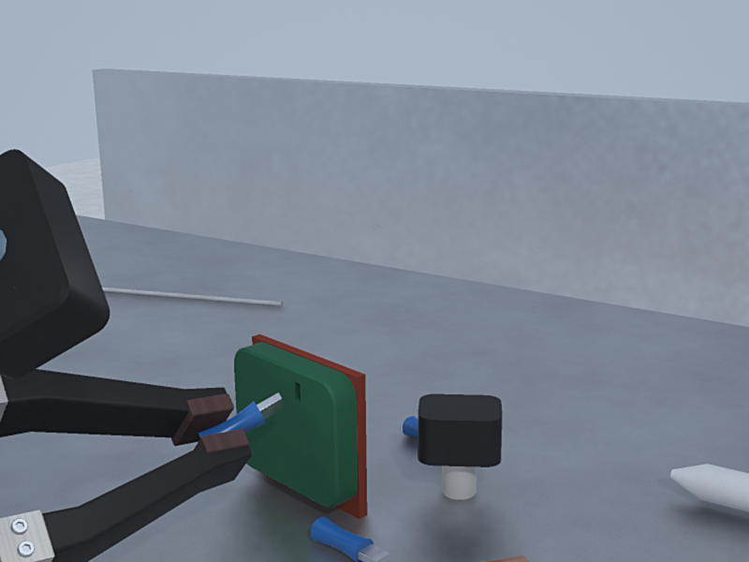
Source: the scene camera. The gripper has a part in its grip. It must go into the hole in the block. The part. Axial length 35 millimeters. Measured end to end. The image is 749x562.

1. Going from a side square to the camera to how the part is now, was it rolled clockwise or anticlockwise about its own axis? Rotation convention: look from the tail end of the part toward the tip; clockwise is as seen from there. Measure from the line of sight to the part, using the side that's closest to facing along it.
Anticlockwise
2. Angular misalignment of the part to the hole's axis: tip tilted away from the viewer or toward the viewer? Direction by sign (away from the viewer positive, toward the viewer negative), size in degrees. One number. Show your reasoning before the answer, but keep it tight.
If it were straight, the part would be seen about 56° from end-on
It's seen about 87° from end-on
Its tail end leans 87 - 56 = 31° away from the viewer, so its tip points toward the viewer
Answer: -31
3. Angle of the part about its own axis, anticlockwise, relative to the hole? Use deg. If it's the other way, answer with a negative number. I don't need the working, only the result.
-29
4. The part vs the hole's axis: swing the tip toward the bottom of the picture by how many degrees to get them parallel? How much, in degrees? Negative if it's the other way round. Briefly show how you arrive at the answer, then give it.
Tip at (282, 399)
20 mm back along its center line: (238, 425)
If it were straight, that would be at (241, 414)
The difference has a component of 9.3 px toward the bottom of the picture
At about 2.55 px/mm, that's 9.3 / 2.55 = 3.6 mm
Its tail end leans asin(3.6 / 20) = 10° that way, so its tip points toward the top of the picture
Answer: 10
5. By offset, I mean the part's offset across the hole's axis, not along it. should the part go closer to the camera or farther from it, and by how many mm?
farther from the camera, 3.4 mm
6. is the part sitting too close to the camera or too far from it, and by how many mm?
too close to the camera, 3.4 mm
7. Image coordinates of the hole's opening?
(297, 391)
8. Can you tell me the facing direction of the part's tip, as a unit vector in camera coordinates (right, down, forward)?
[0.86, -0.48, 0.19]
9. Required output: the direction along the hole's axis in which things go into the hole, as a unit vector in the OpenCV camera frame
[0.73, -0.20, 0.66]
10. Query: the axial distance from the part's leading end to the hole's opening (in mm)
10.9 mm
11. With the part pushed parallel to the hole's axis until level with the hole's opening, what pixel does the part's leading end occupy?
(302, 392)
